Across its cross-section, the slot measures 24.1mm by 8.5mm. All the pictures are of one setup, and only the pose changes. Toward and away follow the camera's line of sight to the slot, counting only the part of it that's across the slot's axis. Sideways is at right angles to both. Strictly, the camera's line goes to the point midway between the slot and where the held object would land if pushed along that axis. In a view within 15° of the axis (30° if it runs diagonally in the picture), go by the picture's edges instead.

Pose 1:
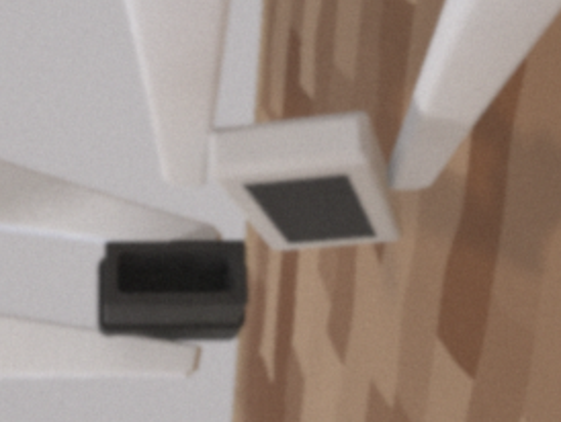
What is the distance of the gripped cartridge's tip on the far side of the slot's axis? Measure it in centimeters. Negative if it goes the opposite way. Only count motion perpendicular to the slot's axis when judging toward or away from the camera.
1.3
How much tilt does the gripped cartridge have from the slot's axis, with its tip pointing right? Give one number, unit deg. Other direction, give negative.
18
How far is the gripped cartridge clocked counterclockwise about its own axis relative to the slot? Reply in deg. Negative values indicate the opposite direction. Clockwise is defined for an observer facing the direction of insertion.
-1
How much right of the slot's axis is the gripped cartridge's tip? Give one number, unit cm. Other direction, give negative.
2.4
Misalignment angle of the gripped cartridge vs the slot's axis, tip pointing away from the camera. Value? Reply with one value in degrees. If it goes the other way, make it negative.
10
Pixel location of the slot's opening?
(176, 272)

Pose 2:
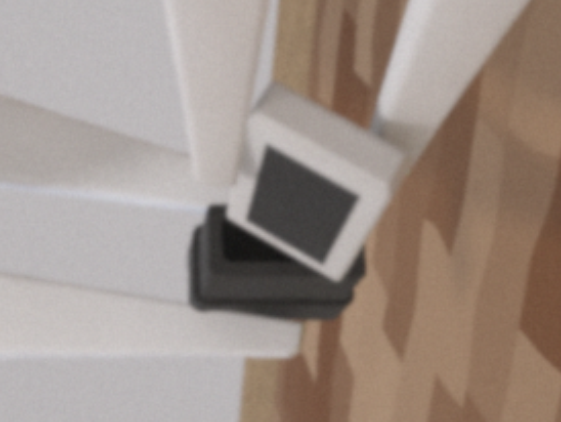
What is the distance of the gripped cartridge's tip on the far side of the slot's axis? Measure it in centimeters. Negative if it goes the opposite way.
0.0
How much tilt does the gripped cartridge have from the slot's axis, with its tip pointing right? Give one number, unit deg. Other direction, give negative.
2
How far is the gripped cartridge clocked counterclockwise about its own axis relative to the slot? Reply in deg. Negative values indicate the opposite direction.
-32
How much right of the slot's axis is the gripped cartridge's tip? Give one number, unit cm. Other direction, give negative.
0.0
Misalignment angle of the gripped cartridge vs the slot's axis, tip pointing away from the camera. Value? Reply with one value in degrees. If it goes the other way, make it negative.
0
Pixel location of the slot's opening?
(286, 239)

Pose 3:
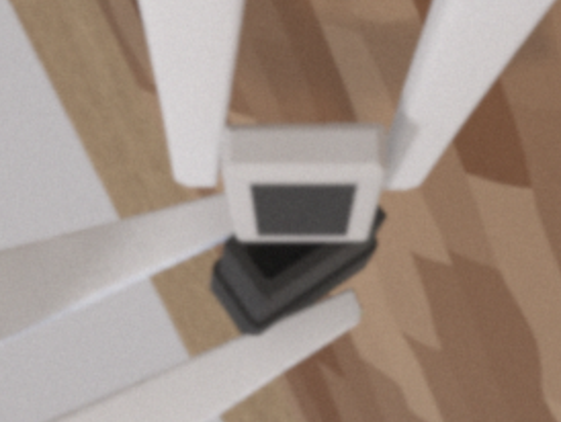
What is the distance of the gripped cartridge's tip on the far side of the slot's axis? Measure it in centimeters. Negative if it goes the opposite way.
-0.2
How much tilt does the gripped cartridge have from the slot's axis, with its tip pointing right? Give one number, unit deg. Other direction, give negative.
4
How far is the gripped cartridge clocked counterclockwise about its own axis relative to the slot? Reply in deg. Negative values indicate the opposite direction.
-36
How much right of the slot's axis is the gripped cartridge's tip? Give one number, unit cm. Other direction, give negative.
-0.1
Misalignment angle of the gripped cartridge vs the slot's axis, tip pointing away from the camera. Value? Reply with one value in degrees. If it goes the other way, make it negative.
7
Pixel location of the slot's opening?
(306, 229)

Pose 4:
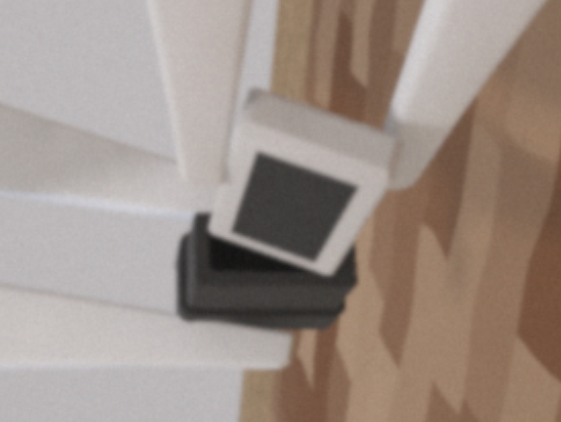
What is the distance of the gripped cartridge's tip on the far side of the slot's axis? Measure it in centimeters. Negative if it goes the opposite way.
0.2
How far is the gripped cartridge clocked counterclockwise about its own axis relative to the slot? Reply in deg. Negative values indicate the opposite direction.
-20
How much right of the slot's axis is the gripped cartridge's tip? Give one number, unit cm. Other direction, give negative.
-0.1
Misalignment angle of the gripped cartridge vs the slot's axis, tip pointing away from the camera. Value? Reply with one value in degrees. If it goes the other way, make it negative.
-3
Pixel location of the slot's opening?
(275, 248)

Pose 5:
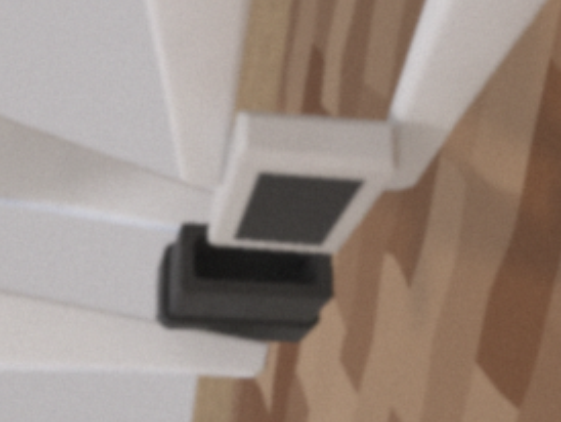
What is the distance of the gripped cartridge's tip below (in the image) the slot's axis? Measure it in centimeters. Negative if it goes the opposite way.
-0.3
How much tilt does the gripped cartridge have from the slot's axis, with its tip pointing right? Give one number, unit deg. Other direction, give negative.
3
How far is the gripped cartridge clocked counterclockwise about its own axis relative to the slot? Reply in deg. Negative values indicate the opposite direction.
-2
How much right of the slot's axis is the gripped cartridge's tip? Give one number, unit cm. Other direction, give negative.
0.1
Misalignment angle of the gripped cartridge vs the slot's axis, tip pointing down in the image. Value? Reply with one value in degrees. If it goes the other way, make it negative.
-1
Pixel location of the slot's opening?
(257, 260)

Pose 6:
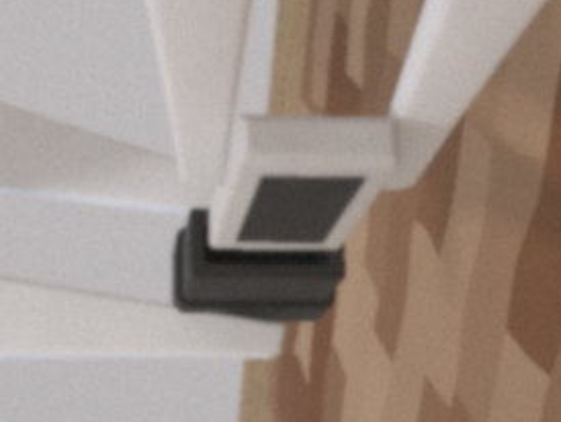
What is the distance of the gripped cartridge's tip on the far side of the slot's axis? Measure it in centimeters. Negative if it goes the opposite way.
0.0
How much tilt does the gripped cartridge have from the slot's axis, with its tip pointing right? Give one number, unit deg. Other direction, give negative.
0
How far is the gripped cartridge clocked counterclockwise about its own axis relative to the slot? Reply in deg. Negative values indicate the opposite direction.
0
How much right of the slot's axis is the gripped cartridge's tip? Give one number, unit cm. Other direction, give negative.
0.0
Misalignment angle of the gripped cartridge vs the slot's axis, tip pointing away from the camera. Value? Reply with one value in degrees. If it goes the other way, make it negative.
0
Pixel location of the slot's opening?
(267, 242)

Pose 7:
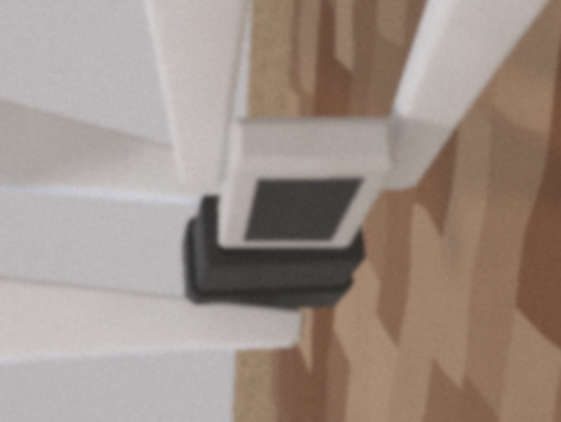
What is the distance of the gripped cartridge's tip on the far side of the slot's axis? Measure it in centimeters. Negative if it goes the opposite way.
0.0
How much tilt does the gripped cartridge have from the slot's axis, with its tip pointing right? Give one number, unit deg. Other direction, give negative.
2
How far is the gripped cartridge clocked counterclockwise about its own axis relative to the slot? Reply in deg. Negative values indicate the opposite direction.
-3
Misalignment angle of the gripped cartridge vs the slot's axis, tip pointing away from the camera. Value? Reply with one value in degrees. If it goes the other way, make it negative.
2
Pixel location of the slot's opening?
(283, 227)

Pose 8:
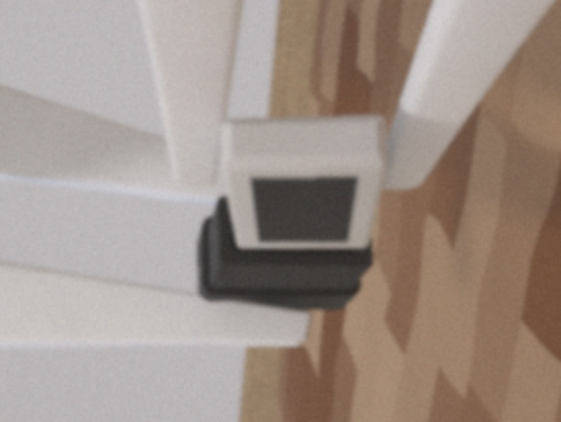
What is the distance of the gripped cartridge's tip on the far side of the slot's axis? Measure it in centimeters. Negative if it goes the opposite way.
-0.2
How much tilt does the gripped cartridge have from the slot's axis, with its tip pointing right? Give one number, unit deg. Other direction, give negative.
8
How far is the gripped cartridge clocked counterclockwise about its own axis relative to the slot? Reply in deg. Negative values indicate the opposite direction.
-1
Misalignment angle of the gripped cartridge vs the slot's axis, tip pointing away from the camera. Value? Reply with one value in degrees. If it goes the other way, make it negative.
5
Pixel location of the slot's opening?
(295, 230)
